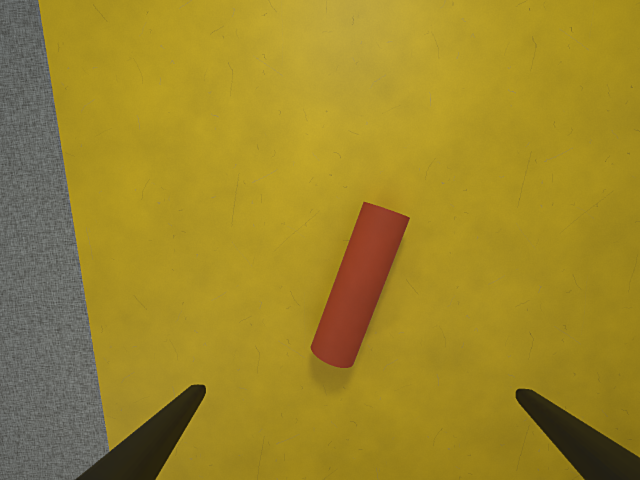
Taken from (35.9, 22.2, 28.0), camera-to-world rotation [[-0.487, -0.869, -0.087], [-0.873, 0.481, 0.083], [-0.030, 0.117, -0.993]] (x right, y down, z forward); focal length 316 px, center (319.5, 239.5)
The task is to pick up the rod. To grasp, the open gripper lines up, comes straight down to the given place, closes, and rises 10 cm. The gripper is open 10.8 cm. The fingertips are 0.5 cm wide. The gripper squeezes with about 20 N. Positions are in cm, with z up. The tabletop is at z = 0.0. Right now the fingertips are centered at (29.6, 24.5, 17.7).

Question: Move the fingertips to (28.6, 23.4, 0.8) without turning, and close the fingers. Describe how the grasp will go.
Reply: It's held firmly, and lifts cleanly.

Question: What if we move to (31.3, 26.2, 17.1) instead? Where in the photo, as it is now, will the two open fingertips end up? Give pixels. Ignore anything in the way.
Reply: (149, 363) and (442, 367)

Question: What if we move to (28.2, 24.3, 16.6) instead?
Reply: (239, 402) and (519, 406)

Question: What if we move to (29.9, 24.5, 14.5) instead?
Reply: (229, 343) and (470, 345)

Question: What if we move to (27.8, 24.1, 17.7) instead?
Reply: (239, 426) and (547, 431)

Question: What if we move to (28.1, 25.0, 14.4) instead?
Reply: (240, 380) and (477, 383)

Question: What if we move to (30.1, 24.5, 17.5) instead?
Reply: (200, 376) and (507, 380)

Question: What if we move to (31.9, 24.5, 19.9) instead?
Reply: (132, 371) and (528, 376)

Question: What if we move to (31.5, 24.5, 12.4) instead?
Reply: (227, 299) and (438, 300)
